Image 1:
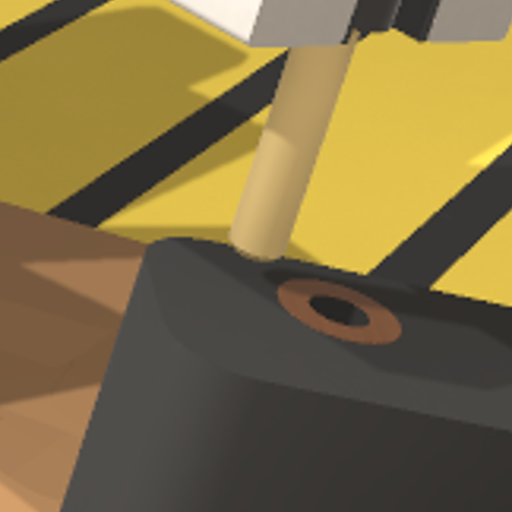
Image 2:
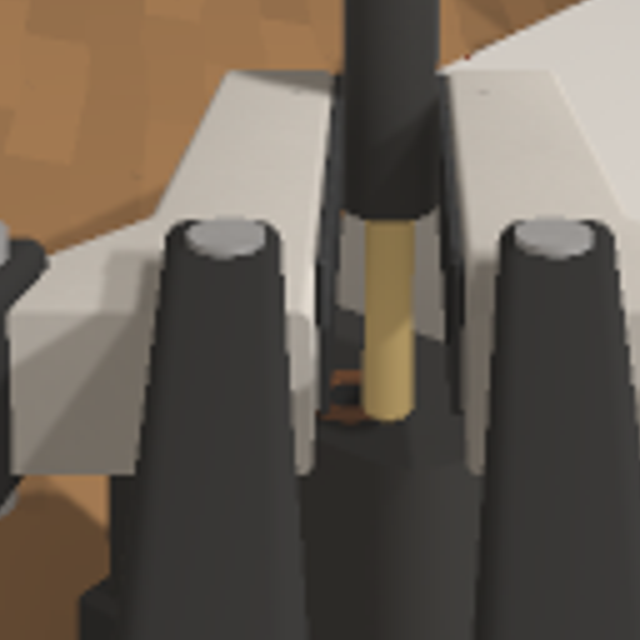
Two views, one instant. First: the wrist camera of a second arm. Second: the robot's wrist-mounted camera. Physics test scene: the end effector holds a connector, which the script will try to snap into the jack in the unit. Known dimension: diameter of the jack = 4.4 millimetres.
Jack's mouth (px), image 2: (350,395)
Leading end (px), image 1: (254,252)
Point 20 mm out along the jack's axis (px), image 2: (350,171)
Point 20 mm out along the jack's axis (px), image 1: (436,42)
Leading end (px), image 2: (387,413)
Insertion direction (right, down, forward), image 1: [-0.31, 0.90, 0.30]
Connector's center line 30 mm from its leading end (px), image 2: (390,59)
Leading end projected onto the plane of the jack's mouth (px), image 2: (387,432)
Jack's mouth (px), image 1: (339,311)
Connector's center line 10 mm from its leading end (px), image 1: (298,119)
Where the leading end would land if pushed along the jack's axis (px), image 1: (246,273)

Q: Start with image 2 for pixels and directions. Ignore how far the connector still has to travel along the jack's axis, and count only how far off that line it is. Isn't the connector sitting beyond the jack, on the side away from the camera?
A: No

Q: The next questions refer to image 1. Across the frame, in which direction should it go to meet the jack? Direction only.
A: right

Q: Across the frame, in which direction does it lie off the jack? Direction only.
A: left
